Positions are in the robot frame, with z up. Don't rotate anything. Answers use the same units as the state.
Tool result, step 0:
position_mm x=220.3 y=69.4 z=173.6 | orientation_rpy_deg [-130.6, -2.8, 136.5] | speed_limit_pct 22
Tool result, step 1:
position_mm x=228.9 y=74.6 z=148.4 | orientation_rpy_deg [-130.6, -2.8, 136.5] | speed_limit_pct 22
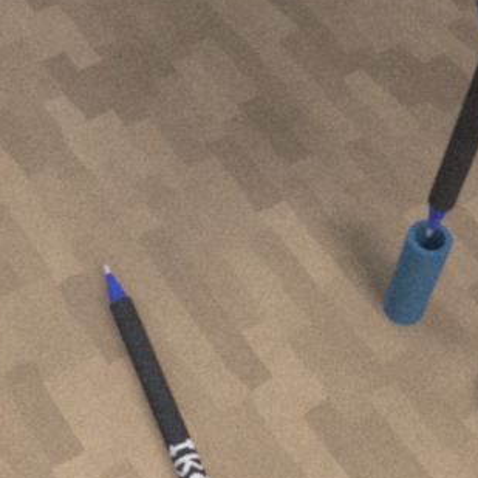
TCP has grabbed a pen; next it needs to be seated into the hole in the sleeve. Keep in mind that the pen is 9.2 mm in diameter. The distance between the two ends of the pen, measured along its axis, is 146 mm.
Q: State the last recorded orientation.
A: [-130.6, -2.8, 136.5]
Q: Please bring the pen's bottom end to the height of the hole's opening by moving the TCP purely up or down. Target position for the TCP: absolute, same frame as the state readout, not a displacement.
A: x=228.9 y=74.6 z=146.8
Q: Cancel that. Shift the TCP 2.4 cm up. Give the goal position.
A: x=228.9 y=74.6 z=172.4
